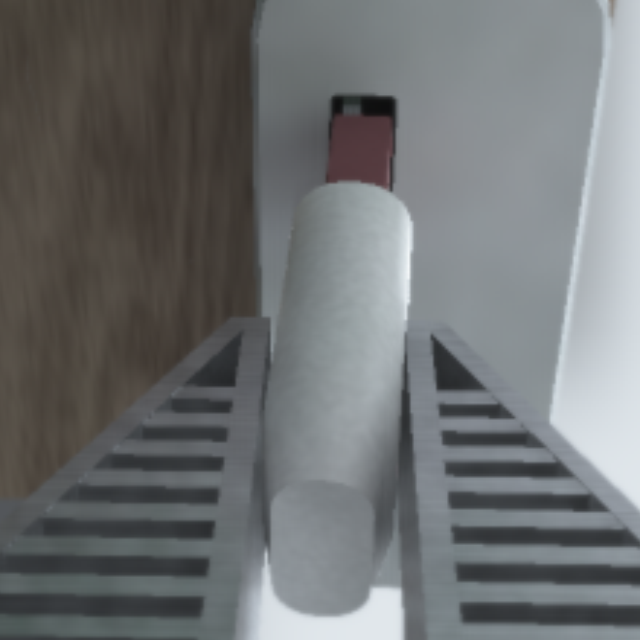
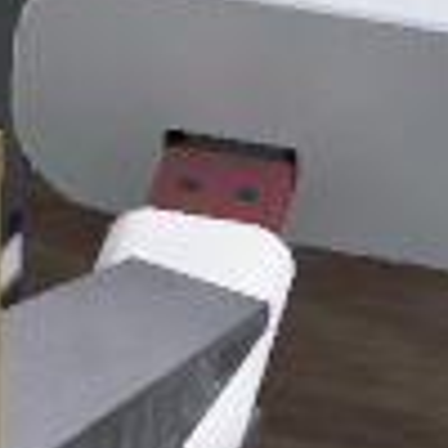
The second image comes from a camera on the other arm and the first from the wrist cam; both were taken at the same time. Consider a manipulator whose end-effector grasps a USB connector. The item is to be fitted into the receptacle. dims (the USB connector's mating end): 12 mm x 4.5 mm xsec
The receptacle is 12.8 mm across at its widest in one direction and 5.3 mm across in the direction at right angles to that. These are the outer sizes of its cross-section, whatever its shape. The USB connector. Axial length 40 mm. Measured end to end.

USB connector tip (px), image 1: [361, 178]
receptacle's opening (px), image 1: [361, 163]
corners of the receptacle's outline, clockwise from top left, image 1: [330, 93], [398, 95], [391, 229], [327, 227]
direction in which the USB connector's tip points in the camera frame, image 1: [0.08, -0.68, 0.73]
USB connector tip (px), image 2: [230, 171]
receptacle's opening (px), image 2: [230, 161]
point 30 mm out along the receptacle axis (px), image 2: [158, 358]
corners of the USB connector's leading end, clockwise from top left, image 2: [167, 142], [294, 163], [292, 201], [166, 180]
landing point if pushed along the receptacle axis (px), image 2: [233, 162]
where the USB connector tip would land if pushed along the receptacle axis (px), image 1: [361, 167]

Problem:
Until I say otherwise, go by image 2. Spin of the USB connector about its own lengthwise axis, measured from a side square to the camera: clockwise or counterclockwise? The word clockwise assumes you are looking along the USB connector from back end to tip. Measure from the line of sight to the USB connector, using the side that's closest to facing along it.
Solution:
counterclockwise

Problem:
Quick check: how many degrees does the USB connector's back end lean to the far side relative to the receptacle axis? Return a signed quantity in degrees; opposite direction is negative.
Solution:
3

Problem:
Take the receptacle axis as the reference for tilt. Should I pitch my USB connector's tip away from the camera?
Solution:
Yes.
